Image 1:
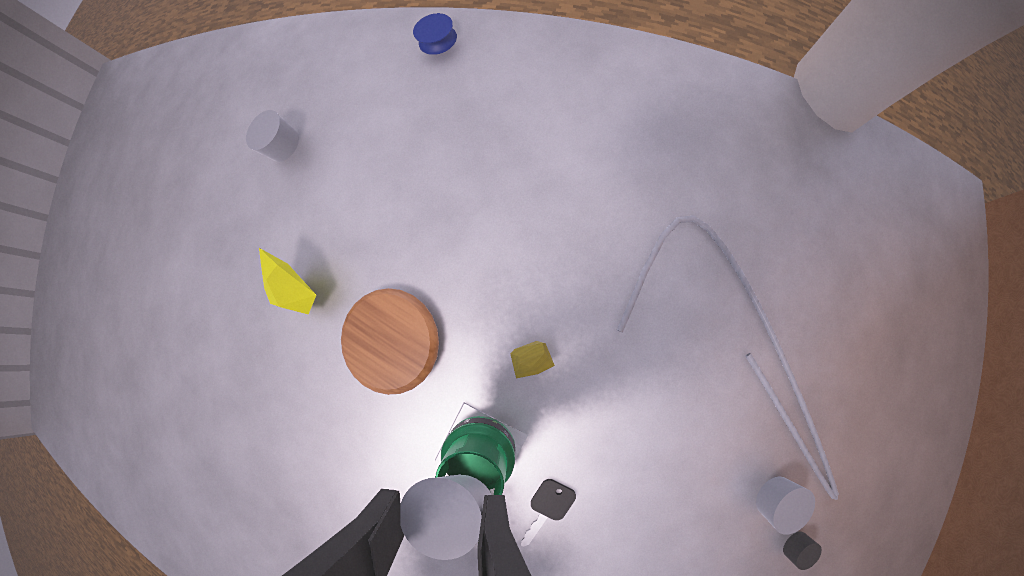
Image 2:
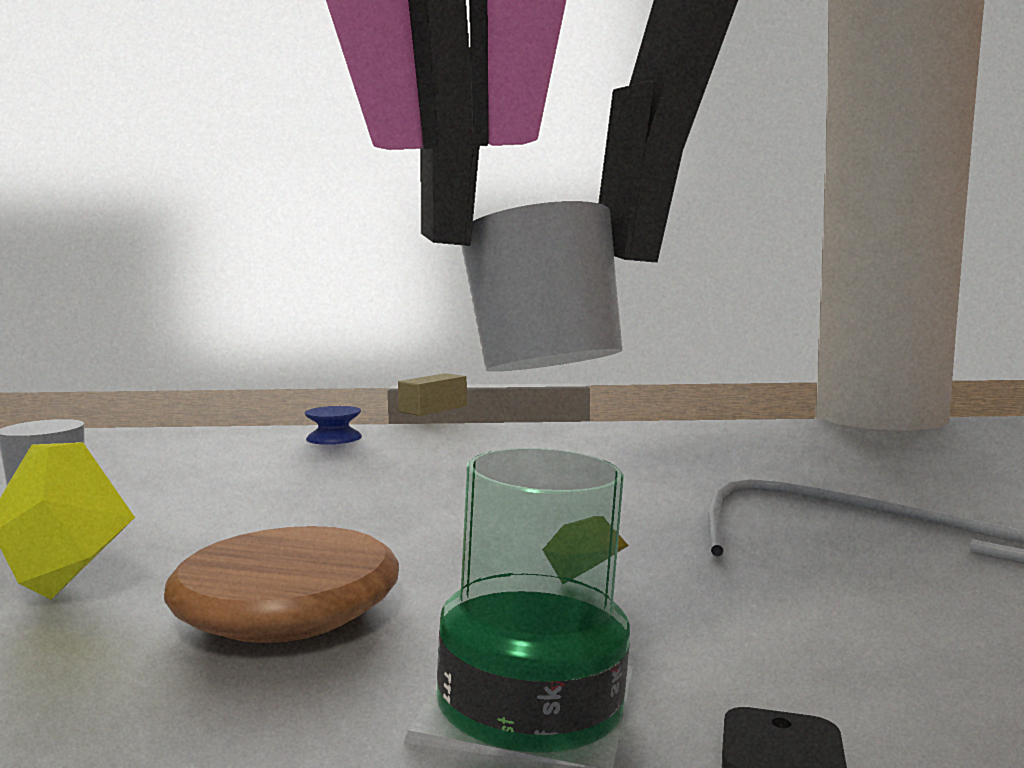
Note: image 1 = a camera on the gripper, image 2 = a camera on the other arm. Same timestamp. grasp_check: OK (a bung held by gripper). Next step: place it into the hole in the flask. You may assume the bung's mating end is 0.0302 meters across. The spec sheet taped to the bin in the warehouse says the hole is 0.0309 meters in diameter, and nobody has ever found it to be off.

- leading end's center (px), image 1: (461, 506)
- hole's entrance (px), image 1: (469, 483)
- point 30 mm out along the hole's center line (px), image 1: (459, 510)
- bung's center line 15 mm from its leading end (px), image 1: (451, 512)
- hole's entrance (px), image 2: (545, 467)
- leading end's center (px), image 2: (553, 360)
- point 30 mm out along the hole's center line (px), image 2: (554, 328)
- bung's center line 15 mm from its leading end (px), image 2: (543, 289)
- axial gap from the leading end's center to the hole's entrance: 23.4 mm
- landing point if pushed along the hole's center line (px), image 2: (546, 469)
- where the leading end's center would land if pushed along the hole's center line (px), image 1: (469, 485)

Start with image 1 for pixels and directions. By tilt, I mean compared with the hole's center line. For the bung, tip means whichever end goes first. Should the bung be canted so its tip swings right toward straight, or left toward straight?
Left

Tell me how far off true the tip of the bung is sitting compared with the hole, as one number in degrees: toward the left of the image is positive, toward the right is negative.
-12°

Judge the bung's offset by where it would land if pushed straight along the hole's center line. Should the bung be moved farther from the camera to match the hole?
No

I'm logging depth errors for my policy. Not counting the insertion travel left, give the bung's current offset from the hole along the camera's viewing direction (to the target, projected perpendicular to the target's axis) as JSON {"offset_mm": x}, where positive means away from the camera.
{"offset_mm": 1.2}

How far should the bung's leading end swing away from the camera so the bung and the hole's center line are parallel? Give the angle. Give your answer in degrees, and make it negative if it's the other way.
-13

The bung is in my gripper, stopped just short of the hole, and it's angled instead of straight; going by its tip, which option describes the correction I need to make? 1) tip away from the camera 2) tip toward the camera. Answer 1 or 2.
2

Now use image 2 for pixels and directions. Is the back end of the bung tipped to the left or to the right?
left

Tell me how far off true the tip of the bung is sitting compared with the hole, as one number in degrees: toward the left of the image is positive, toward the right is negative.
-12°
